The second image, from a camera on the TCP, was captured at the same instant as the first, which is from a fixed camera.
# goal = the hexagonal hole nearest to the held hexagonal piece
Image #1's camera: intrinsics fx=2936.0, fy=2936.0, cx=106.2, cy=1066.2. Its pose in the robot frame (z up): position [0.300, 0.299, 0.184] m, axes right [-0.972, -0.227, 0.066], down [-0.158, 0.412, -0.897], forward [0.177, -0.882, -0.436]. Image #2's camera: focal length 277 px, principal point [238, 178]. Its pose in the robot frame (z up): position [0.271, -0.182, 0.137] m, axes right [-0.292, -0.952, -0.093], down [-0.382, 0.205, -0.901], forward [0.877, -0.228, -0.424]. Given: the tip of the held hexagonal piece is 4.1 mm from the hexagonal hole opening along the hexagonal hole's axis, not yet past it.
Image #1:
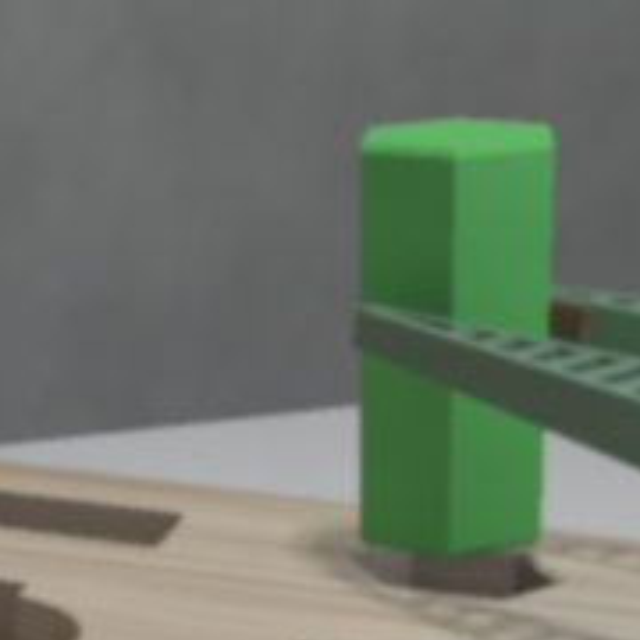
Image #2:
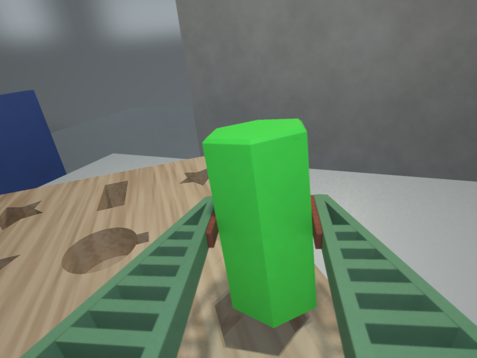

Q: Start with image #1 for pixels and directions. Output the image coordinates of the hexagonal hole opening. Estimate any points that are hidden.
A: [455, 567]
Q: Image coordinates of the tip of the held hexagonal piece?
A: [451, 531]
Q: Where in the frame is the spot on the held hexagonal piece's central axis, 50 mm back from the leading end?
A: [455, 242]
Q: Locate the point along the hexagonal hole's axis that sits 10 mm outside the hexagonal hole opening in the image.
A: [462, 511]
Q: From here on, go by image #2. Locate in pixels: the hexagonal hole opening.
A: [258, 309]
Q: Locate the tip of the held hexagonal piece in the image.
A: [274, 292]
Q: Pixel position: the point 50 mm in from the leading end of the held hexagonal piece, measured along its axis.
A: [260, 178]
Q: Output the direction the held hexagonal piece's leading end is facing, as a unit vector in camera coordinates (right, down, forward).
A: [0.14, 0.93, 0.34]
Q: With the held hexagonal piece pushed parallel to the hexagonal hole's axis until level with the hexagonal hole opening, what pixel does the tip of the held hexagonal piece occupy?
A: [274, 299]
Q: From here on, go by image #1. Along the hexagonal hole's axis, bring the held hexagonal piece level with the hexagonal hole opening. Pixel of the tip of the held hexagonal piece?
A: [448, 553]
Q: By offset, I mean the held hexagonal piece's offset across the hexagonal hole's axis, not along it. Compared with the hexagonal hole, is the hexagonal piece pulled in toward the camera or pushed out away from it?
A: Pushed out
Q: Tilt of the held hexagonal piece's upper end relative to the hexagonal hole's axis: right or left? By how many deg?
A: Left, 5.9 deg
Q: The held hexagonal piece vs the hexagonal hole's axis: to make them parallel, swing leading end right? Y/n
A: No
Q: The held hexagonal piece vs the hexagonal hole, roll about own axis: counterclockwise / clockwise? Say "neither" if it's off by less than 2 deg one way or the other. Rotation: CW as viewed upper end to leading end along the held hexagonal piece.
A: Clockwise
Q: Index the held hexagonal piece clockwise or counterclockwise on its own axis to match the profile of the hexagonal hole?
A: Counterclockwise
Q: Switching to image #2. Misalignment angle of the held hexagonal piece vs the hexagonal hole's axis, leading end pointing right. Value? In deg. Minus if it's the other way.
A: 2.9
